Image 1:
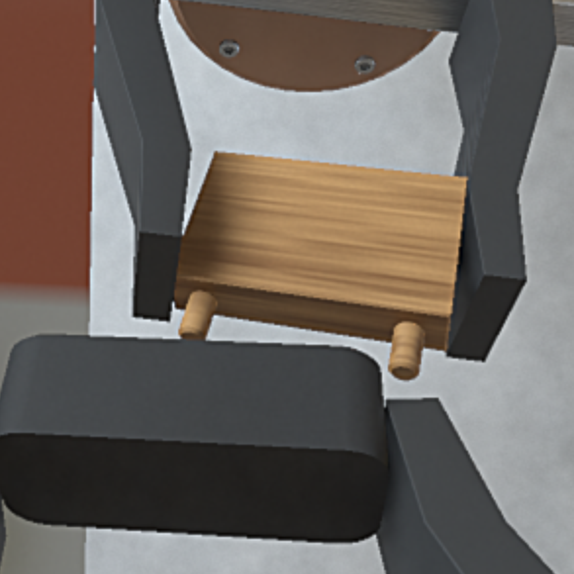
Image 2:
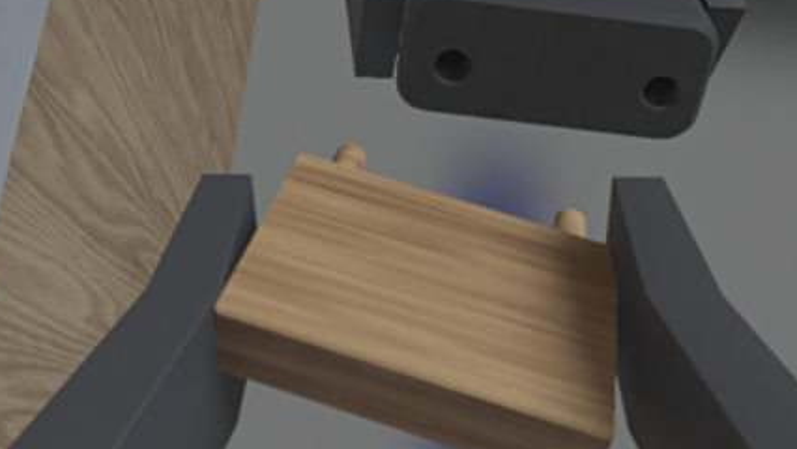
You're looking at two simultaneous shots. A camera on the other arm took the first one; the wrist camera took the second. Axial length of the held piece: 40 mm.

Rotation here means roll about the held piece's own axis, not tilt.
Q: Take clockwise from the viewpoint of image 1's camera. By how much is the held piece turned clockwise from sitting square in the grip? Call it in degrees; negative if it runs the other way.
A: -12
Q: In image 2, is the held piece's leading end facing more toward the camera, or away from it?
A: away
